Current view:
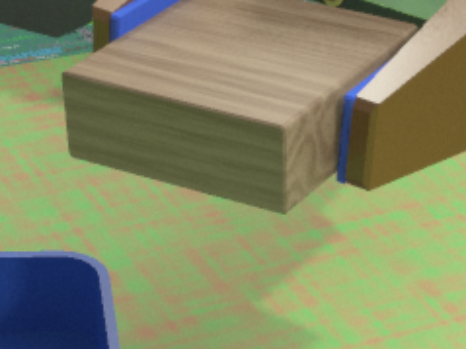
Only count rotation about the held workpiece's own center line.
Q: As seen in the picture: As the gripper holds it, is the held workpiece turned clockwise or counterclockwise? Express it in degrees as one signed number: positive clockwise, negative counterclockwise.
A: -6
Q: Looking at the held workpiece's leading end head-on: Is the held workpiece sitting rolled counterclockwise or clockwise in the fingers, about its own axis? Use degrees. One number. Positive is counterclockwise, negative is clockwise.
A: 6
